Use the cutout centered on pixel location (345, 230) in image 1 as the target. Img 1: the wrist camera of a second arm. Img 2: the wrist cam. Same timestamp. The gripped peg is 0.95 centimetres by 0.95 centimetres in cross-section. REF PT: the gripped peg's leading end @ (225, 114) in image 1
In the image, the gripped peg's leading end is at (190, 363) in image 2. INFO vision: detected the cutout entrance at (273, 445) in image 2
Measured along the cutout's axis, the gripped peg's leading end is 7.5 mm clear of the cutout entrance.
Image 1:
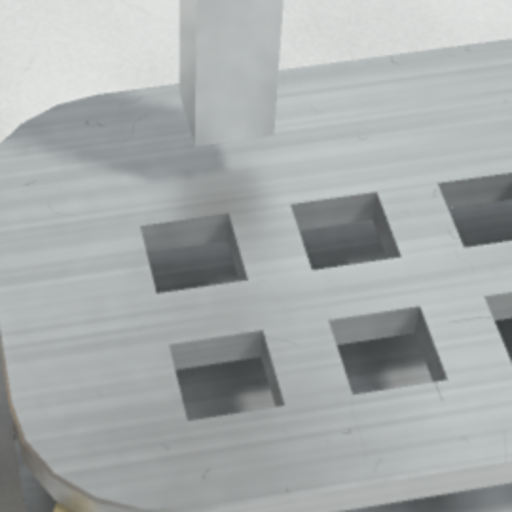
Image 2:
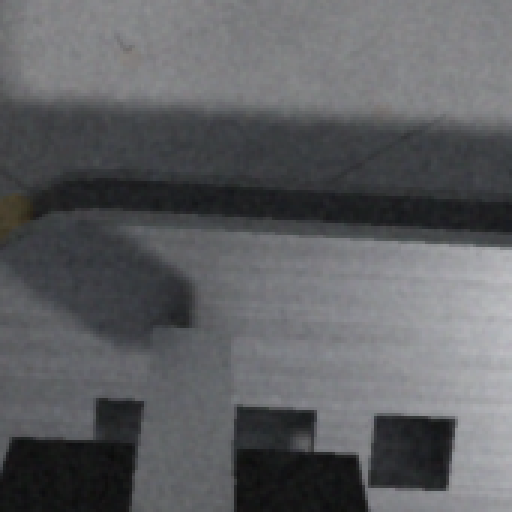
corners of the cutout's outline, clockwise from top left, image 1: (290, 204), (377, 191), (401, 257), (311, 270)
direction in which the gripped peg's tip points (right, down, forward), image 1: [0.01, 0.57, 0.82]
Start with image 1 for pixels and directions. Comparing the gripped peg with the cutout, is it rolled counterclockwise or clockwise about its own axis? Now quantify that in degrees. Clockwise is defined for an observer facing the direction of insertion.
0°
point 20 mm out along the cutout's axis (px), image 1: (362, 101)
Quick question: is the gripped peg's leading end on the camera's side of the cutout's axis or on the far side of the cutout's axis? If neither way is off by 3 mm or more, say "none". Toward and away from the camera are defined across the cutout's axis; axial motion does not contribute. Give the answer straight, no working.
far side
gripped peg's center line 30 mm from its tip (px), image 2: (183, 481)
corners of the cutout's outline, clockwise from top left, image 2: (235, 405), (317, 410), (310, 484), (229, 479)
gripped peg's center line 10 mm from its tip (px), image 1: (228, 48)
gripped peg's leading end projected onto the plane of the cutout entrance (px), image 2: (191, 340)
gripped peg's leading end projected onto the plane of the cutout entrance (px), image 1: (224, 160)
